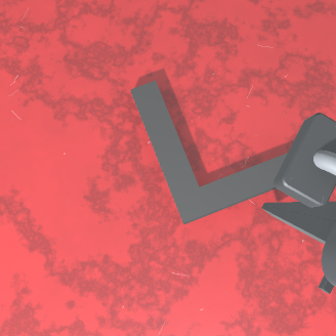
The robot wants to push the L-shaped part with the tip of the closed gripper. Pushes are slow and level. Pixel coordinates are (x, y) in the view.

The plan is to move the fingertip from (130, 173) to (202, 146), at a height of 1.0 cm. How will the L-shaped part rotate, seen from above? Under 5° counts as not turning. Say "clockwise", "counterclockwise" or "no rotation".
clockwise
